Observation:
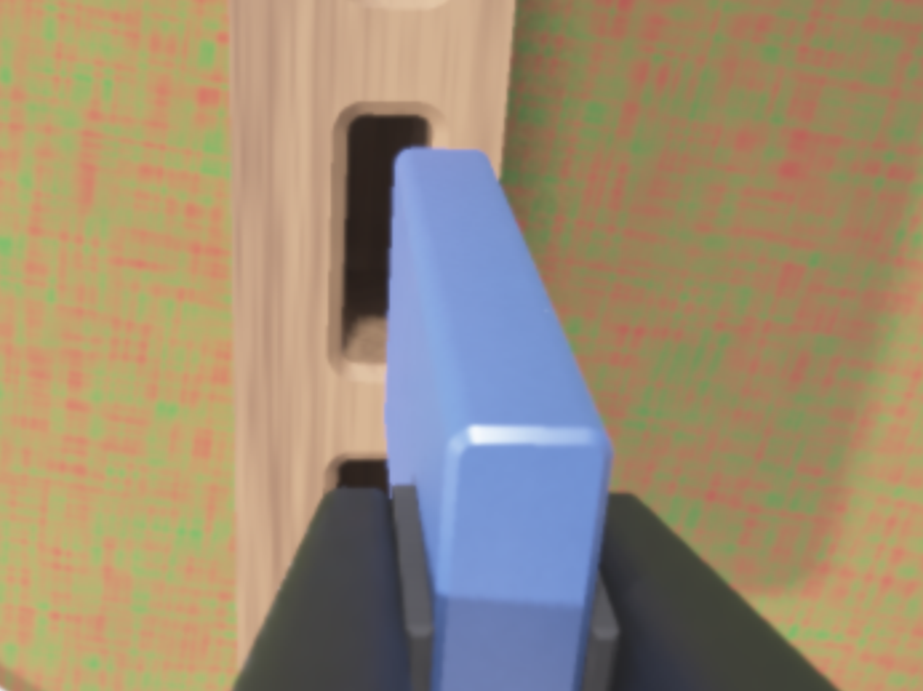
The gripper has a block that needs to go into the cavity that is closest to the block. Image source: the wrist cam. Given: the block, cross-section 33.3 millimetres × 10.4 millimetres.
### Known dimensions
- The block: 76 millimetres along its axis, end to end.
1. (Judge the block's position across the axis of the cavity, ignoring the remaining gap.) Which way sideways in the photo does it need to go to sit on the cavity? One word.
left
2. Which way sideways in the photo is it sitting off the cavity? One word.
right
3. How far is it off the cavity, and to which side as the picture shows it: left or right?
5.0 mm to the right
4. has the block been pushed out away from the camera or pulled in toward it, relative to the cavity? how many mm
pulled in toward the camera, 2.3 mm
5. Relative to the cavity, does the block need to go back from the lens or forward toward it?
Back from the lens, 2.3 mm.
